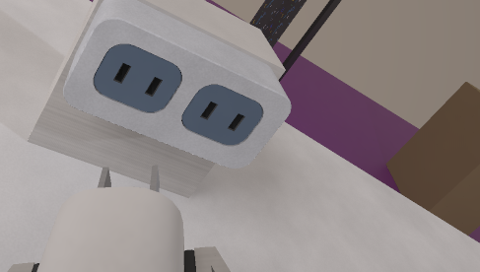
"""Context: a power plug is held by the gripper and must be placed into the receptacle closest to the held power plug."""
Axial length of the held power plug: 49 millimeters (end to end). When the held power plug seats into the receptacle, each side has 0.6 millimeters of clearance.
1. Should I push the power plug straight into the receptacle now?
No. Swing the power plug's back end 5 degrees right, pivoting on its leading end. Twist it 32 degrees clockwise, as seen from its back end. Shift the power plug 0.9 mm towards the camera. Then guide it straight in.

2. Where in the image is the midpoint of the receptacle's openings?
[138, 80]

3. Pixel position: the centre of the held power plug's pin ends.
[131, 174]

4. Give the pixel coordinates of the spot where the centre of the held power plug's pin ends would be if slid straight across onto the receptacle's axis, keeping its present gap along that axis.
[133, 172]
